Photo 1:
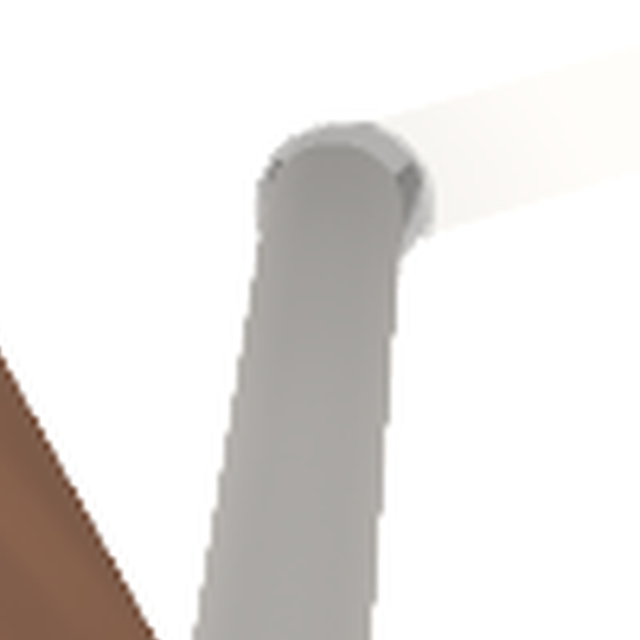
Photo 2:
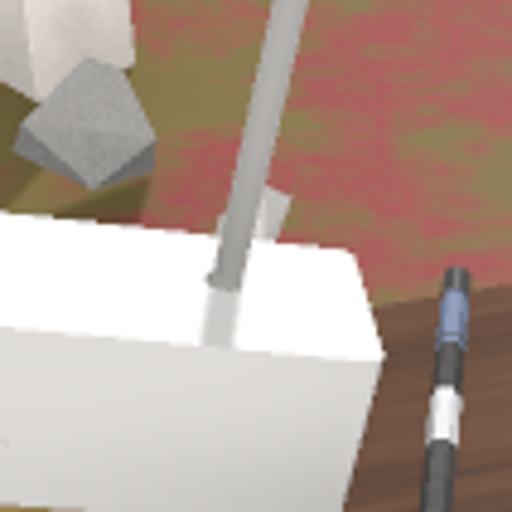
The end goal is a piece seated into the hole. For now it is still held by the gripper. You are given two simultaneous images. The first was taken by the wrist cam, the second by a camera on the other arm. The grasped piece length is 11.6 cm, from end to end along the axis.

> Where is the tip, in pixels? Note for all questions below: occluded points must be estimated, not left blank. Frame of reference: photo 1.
[333, 210]

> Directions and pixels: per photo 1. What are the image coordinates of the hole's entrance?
[344, 206]

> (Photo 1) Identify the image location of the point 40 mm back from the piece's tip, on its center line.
[297, 517]

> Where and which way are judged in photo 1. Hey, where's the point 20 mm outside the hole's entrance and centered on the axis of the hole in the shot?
[344, 346]

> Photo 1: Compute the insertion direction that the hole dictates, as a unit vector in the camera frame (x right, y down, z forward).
[0.03, -0.16, 0.99]

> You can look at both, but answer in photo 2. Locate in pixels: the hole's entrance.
[224, 280]

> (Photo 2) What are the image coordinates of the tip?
[228, 270]

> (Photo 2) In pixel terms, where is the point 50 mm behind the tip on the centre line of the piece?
[279, 51]

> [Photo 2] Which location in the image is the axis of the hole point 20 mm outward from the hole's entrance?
[241, 197]

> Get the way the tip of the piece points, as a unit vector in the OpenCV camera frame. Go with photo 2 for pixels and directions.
[-0.21, 0.88, 0.43]

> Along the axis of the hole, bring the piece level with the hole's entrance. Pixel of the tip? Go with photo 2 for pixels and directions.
[227, 279]

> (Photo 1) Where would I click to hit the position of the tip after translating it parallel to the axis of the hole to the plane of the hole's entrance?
[333, 196]

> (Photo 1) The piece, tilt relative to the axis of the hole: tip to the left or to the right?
Right

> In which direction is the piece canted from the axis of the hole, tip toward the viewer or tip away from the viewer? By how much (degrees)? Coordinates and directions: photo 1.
0°

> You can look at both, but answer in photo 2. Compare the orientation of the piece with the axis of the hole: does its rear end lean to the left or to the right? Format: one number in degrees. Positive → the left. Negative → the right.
-1
